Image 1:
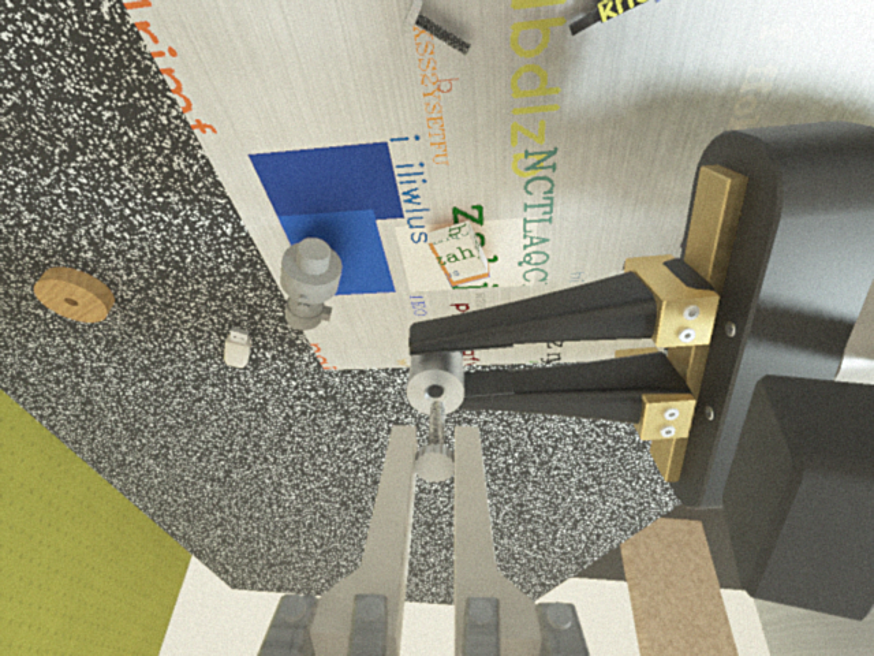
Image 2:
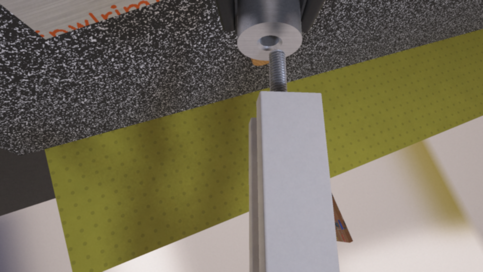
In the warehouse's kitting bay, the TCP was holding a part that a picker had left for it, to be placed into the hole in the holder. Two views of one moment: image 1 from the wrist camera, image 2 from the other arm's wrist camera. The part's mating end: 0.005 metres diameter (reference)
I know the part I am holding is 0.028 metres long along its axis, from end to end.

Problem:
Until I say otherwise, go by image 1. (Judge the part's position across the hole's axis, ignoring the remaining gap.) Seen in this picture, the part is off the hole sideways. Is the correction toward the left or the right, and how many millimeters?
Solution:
Toward the left, 1.1 mm

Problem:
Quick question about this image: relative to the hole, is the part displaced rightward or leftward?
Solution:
It's displaced rightward.

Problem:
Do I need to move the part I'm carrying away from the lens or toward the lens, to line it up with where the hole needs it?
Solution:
I need to move it toward the lens.

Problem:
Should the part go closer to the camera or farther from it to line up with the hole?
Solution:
Closer
